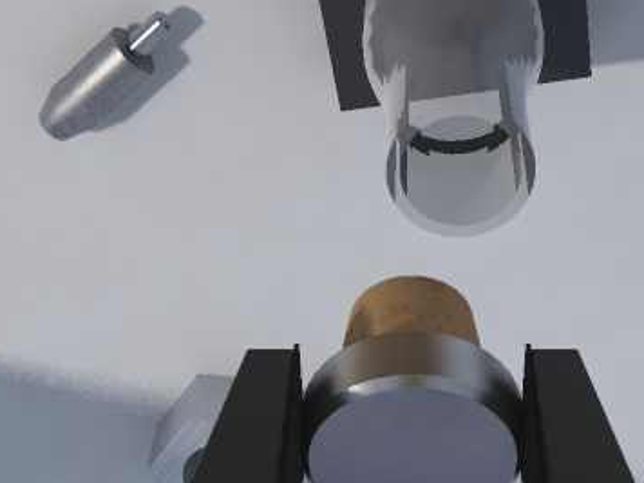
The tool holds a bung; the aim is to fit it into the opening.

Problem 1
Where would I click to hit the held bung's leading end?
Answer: (411, 323)

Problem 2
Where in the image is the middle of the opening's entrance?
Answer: (460, 172)

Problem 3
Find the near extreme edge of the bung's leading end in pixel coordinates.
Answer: (408, 275)

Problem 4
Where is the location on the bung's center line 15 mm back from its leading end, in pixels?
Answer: (412, 409)

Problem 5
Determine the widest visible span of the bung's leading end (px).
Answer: 124 px

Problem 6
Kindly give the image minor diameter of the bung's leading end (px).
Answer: 92 px

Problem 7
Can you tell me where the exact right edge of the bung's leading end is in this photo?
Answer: (473, 321)

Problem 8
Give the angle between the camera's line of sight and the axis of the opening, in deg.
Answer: 28°

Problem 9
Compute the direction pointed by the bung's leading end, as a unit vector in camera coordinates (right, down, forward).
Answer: [-0.01, -0.74, 0.67]

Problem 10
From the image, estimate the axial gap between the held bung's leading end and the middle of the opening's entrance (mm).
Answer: 51 mm

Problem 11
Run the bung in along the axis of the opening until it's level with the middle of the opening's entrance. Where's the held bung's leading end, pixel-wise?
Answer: (411, 135)

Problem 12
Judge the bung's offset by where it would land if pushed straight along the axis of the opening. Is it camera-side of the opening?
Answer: Yes.

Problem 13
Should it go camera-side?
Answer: No.

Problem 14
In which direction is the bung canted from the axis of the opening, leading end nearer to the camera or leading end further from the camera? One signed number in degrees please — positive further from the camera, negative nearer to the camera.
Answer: -8
